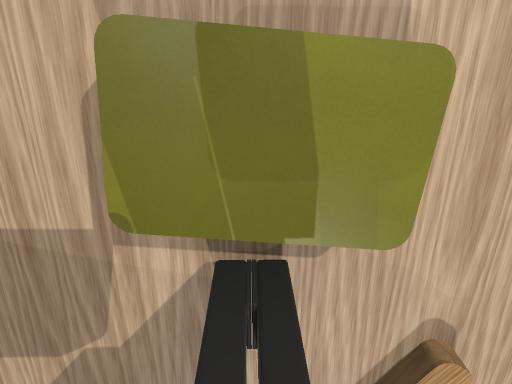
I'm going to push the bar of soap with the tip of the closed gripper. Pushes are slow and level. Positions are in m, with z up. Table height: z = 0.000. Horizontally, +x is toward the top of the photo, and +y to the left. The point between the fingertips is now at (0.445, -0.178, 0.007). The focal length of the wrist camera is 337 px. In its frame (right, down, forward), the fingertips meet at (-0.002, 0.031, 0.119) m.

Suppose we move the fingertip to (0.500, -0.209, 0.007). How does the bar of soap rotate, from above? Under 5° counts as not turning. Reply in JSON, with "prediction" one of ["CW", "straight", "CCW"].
{"prediction": "CCW"}
